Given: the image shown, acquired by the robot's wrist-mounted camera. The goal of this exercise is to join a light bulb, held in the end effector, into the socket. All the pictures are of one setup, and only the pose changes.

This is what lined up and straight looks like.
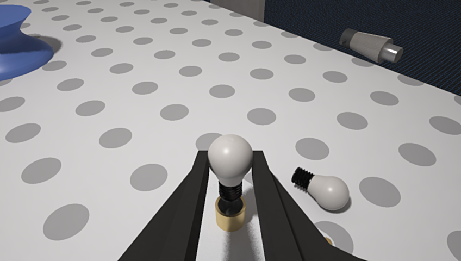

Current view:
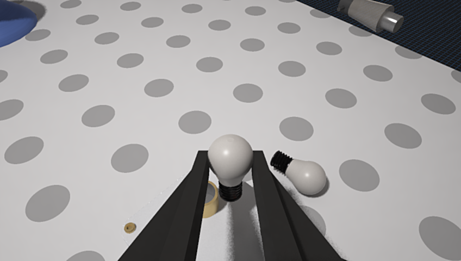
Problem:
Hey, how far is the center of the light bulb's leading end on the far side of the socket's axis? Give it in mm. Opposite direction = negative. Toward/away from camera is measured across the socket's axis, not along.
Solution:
-5.3
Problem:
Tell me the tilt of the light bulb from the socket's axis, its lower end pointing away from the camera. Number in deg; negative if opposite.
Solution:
-8
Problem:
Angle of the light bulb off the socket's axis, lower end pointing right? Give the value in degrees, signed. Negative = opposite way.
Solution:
-1
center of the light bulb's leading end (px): (230, 193)
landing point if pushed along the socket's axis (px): (230, 199)

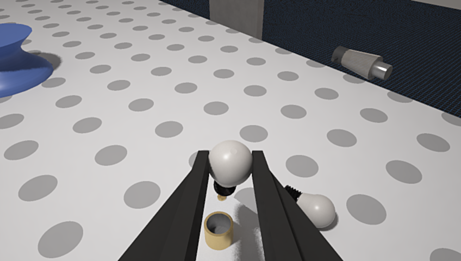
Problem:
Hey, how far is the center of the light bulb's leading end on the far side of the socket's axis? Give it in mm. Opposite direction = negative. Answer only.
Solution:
7.2
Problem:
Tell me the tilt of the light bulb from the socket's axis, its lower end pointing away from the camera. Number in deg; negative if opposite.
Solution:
18
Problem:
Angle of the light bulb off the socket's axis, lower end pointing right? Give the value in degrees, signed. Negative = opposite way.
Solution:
-6
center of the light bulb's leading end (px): (224, 186)
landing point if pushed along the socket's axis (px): (224, 212)

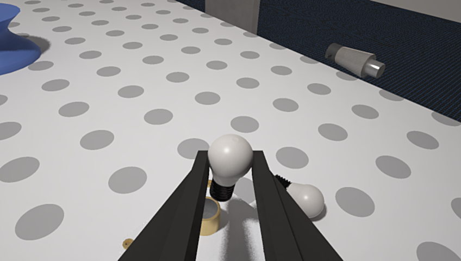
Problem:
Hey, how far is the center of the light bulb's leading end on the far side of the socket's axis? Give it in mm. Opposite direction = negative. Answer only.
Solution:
-0.5
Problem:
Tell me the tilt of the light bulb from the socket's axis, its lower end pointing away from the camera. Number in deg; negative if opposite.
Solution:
1
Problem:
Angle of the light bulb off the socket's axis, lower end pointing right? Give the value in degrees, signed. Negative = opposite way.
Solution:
-9
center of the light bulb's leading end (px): (220, 193)
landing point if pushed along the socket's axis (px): (219, 209)

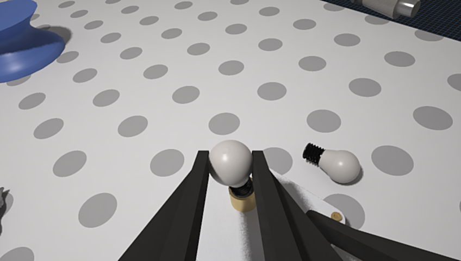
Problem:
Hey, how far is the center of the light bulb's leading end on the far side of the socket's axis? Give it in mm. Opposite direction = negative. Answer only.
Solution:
-5.8
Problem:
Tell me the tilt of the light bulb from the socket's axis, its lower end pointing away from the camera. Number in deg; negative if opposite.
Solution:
7
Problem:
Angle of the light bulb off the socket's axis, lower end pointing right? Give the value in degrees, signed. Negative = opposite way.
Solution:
8
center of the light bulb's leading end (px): (241, 186)
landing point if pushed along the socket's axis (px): (243, 196)

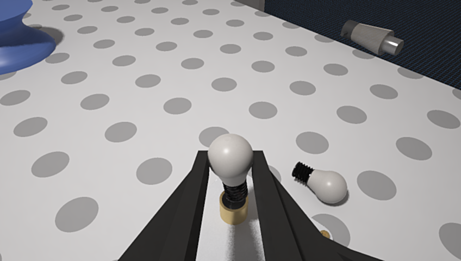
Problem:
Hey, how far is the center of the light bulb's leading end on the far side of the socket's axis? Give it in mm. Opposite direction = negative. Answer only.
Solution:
-6.7
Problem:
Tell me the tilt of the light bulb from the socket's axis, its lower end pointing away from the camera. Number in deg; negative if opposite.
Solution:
-4
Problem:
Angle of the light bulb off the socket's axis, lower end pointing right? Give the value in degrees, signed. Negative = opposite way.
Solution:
7
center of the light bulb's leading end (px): (236, 193)
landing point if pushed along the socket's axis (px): (236, 209)

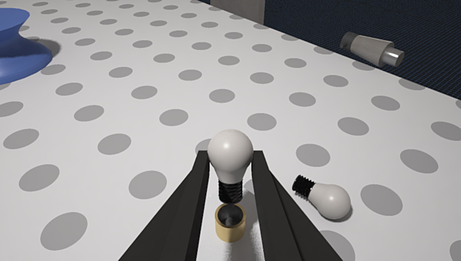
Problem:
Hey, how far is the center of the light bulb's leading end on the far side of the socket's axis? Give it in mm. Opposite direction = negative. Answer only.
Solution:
0.3
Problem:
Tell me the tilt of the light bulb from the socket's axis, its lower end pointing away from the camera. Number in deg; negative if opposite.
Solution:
-15
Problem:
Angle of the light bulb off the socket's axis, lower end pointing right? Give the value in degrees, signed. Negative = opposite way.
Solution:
0
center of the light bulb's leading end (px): (230, 197)
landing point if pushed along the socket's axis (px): (230, 214)

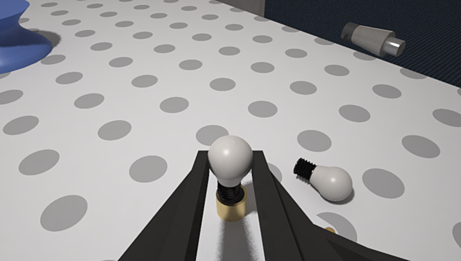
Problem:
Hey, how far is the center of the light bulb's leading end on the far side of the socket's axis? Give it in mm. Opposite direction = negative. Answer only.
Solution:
-0.3
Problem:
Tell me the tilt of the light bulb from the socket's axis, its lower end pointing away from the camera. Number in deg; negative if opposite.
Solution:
3
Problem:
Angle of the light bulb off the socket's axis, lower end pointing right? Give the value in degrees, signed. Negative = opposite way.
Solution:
-2
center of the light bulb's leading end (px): (228, 192)
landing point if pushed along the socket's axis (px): (228, 194)
